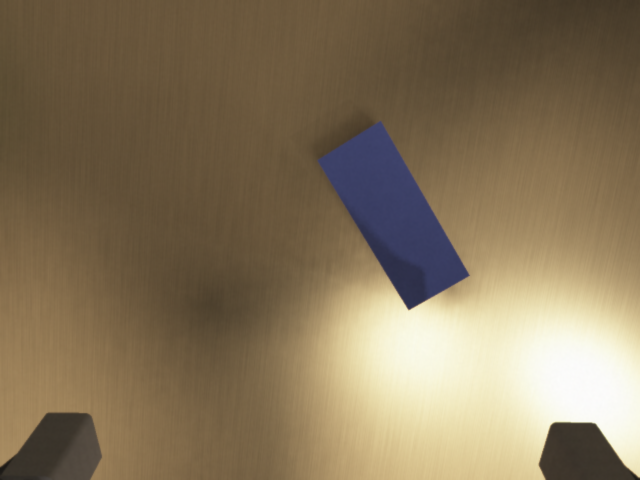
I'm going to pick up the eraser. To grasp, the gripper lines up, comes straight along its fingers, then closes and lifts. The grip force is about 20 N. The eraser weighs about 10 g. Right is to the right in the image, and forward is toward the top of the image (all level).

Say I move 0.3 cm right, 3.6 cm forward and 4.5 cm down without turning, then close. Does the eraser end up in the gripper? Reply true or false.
true
